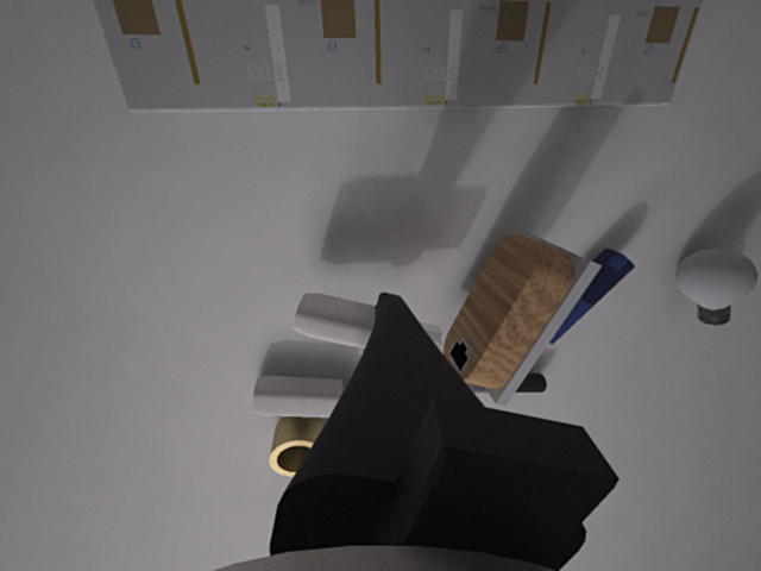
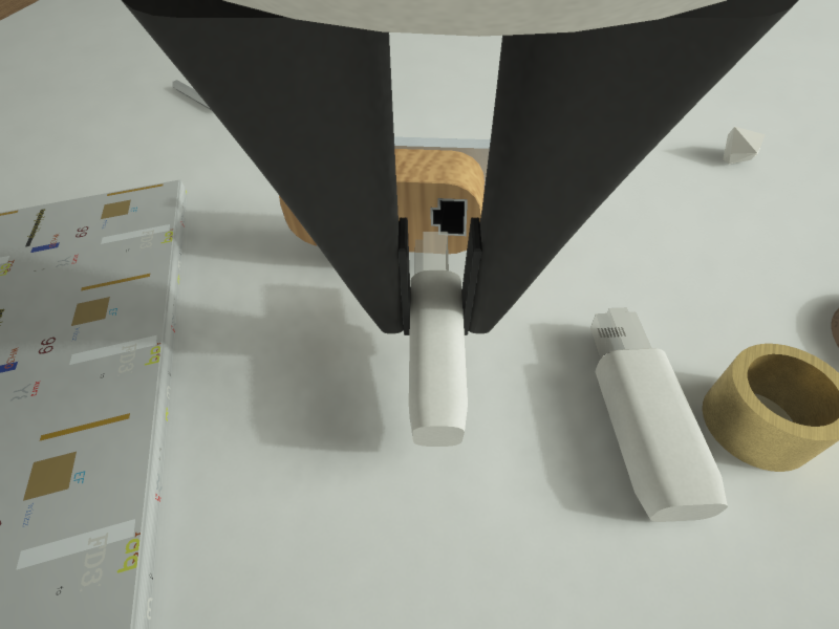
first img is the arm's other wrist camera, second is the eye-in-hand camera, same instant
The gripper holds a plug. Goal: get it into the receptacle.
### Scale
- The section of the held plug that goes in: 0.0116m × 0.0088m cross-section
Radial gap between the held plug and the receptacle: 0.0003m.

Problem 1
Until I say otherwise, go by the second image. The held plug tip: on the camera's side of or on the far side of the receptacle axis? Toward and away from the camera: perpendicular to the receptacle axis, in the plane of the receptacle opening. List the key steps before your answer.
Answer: The second image: leading end at [434, 244], receptacle at [452, 217]
The first image: leading end at [437, 341], receptacle at [458, 355]
Let g be the gap along the axis, d the offset away from the second image's camera, and s the offset to the right in the second image
s ≈ -3.8 mm
In the second image it looks 8.0 mm out along the axis: 0.62 g + 0.78 d + 0.02 s = 8.0
In the first image it looks 9.2 mm out along the axis: 0.83 g + 0.44 d + 0.34 s = 9.2
Solving: g = 12.4 mm, d = 0.5 mm
Answer: Far side
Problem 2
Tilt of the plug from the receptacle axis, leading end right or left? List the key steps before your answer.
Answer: Leading end at [434, 244]
50 mm back along its center line: [437, 416]
If it were straight, that would be at [408, 400]
The difference has a component of 31.5 px right
At about 4.55 px/mm, that's 31.5 / 4.55 = 6.9 mm
Its back end leans asin(6.9 / 50) = 8° that way, so its leading end points left
Answer: Left
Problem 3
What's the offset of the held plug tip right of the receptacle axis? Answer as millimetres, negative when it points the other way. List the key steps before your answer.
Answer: Leading end at [434, 244], receptacle at [452, 217]
Gap along the axis ≈ 12.2 mm
Pushed straight in, it lands at [439, 217]
Its miss has a component of 12.9 px left
Scale that way ≈ 3.36 px/mm
Offset = 12.9 / 3.36 = 3.8 mm
Answer: -3.8
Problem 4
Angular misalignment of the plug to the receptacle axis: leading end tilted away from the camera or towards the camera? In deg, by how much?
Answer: Towards, 8°
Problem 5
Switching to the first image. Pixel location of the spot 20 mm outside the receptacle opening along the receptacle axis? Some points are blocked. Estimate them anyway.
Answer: [415, 345]
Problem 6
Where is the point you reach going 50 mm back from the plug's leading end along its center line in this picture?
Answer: [312, 313]
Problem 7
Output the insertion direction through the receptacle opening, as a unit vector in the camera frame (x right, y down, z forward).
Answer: [0.92, 0.27, 0.29]
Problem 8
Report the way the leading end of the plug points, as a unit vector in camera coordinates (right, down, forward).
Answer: [0.97, 0.23, 0.11]
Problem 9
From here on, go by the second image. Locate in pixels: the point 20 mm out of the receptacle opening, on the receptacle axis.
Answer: [445, 264]
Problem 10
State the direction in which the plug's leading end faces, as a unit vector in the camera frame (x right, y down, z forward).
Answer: [0.00, -0.85, 0.52]
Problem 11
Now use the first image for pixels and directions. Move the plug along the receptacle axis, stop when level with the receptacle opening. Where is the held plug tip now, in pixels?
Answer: [462, 347]
